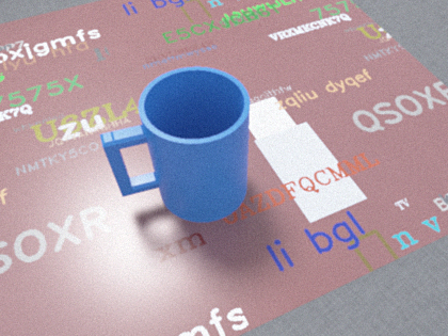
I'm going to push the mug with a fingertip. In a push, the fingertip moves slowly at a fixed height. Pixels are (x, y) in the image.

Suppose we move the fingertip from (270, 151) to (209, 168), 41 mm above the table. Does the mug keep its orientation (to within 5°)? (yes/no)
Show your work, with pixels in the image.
In the image, it goes mostly left.
The center of mass is at (192, 156).
The push's line passes below the center of mass.
Pushing left, below the center of mass, turns it clockwise.
Answer: no
